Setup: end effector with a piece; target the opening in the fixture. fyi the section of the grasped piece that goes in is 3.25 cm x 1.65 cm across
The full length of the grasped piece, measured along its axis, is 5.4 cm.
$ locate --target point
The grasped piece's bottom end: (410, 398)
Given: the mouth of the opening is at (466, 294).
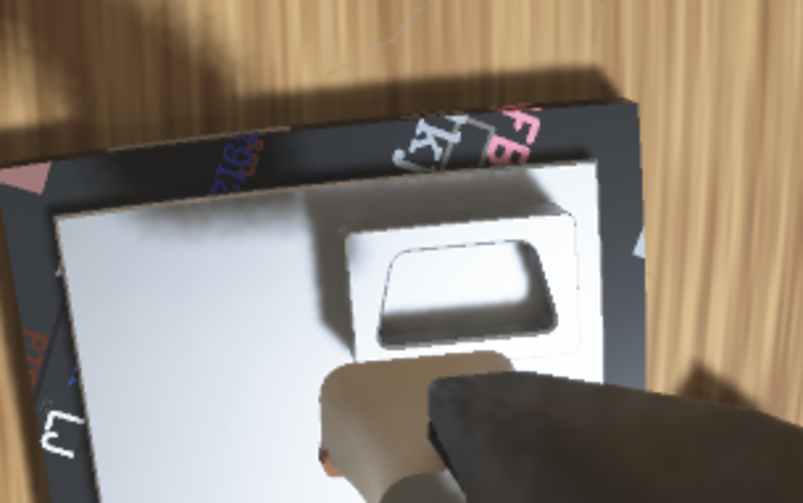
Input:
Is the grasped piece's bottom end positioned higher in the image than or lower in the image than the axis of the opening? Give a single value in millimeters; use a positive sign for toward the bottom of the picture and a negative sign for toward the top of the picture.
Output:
10.4
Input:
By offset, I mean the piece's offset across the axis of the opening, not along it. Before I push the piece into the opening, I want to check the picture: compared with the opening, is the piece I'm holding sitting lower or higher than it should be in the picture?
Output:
lower
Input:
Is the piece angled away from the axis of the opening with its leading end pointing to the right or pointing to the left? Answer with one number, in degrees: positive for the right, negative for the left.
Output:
-3
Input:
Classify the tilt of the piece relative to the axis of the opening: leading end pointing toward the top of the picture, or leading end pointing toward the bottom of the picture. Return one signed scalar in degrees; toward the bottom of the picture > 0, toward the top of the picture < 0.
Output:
1
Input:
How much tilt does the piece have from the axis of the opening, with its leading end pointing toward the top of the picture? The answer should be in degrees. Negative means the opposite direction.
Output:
-1
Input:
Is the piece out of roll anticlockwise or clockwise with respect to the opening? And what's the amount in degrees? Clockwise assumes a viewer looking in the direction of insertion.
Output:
Clockwise, 1 degree
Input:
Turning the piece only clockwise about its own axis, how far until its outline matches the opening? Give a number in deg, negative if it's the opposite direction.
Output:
-1
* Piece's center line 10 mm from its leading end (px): (424, 418)
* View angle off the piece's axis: 22 degrees
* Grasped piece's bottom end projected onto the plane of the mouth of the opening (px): (384, 344)
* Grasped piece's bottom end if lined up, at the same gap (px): (503, 341)
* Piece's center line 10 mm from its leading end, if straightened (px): (420, 419)
